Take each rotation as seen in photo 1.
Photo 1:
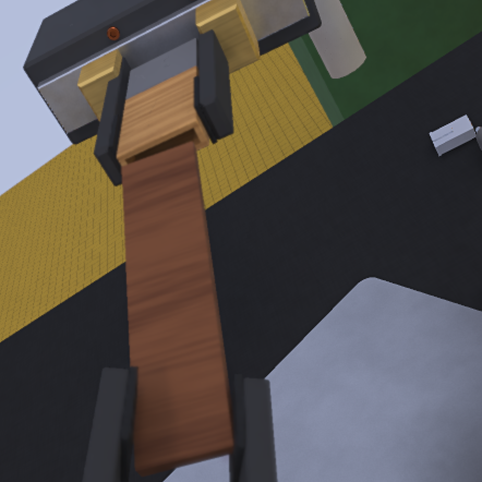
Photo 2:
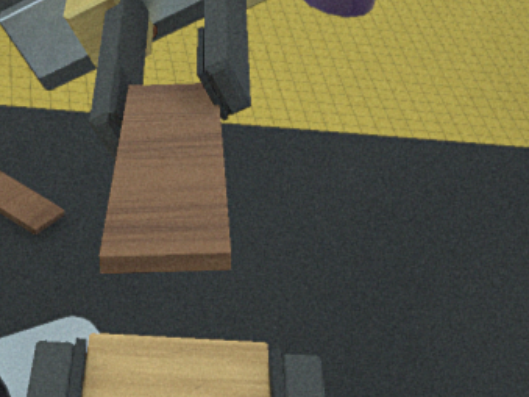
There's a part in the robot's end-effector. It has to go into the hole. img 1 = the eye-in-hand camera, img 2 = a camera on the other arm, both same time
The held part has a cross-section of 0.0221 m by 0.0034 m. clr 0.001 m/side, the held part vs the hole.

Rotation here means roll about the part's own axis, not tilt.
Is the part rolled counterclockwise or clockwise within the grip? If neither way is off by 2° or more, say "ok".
counterclockwise

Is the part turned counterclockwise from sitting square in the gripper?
yes
